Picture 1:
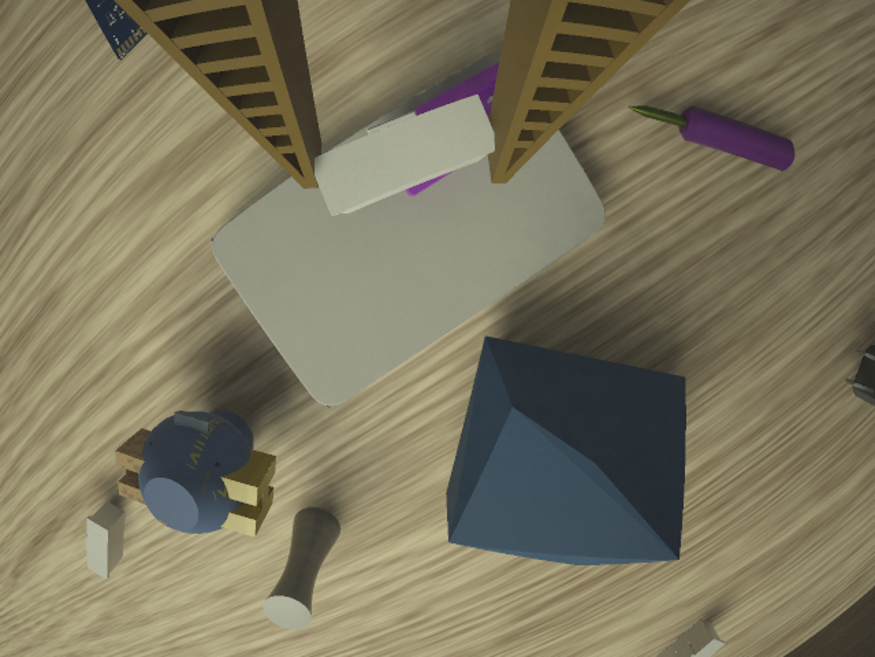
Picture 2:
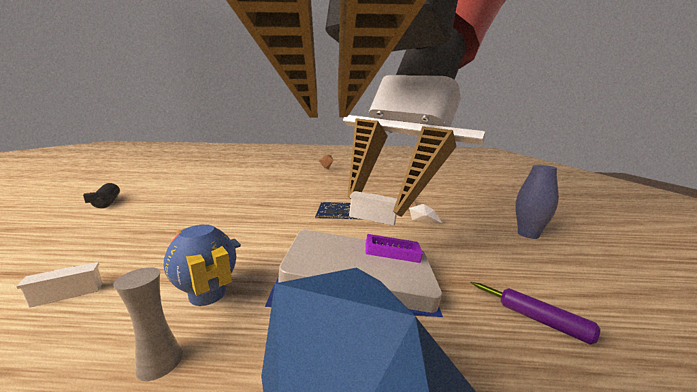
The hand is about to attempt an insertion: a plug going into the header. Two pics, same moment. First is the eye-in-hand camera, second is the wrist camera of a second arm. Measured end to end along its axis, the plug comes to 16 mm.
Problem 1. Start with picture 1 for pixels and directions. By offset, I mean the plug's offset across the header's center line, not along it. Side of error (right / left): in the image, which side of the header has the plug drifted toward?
Left
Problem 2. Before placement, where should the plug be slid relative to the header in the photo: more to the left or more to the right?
It should be slid more to the right.
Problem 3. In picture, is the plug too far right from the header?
No
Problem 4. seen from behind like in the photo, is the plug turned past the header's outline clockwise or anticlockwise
clockwise
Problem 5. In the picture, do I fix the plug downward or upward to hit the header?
Fix it upward in the picture.
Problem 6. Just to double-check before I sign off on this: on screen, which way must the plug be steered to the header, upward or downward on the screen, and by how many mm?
Upward, 13 mm
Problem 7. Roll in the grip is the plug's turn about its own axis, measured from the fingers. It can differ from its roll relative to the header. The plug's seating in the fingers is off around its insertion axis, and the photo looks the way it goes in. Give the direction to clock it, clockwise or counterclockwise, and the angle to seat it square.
clockwise, 21°
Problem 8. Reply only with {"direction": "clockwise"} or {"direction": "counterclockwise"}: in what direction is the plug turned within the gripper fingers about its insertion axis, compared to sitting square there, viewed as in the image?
{"direction": "counterclockwise"}
